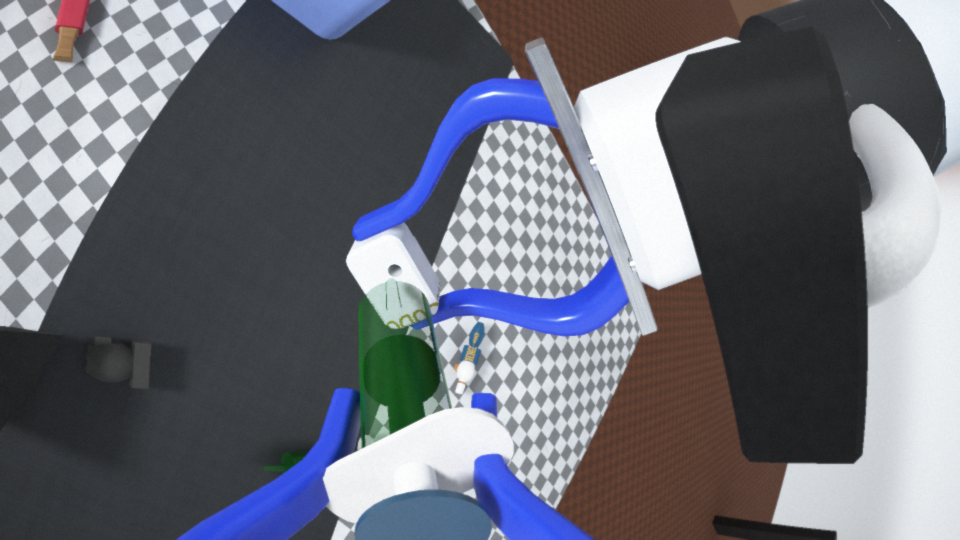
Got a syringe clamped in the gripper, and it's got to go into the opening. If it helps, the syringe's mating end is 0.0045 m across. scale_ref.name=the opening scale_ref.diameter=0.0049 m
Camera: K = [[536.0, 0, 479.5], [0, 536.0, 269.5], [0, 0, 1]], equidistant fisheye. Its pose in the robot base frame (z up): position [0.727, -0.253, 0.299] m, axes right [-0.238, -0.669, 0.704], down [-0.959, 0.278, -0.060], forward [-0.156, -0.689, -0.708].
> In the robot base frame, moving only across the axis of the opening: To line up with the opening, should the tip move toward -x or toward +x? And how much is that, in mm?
-x, 0.1 mm
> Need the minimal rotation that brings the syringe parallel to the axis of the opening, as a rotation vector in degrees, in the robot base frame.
[-10, 0, -5]
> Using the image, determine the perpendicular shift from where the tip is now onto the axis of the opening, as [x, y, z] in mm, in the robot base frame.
[-0.1, 0.0, 0.0]
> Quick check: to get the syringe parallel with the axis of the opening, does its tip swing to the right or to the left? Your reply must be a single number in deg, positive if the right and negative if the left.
+11
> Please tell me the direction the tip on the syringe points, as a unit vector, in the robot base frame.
[0.36, -0.59, -0.72]
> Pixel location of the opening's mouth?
[395, 270]
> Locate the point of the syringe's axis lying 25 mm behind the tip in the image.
[396, 327]
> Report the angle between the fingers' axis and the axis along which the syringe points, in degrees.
11 deg
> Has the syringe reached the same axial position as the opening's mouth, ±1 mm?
No
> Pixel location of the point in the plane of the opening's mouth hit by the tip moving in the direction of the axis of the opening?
[395, 270]
